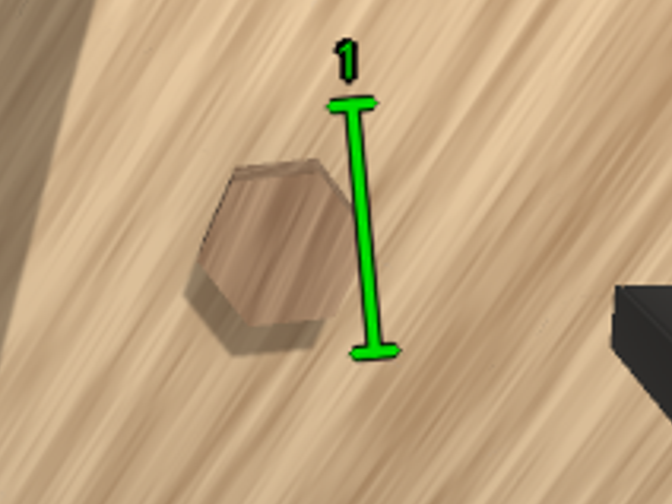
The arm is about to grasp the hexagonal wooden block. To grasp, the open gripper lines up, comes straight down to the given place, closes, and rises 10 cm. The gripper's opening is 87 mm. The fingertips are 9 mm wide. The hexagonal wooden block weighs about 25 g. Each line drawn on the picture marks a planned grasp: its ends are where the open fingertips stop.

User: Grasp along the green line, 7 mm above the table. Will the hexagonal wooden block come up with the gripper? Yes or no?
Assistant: No
